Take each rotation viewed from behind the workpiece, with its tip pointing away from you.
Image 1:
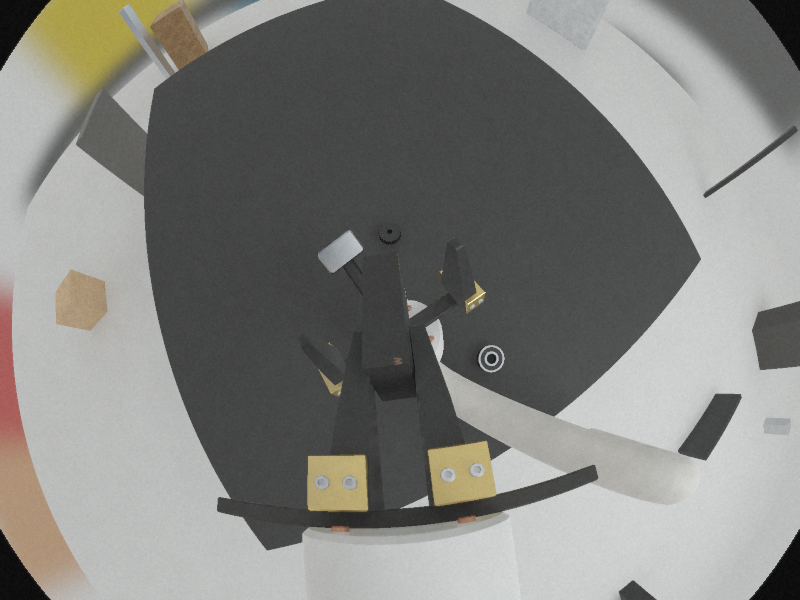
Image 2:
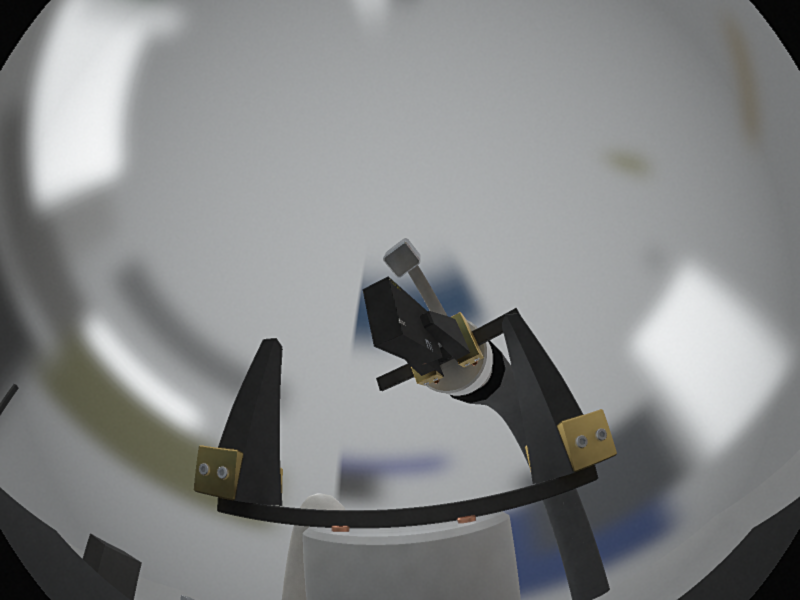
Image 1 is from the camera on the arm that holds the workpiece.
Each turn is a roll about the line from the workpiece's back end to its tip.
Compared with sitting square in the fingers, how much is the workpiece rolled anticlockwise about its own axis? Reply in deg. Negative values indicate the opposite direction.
5
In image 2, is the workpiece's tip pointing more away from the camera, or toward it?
Toward
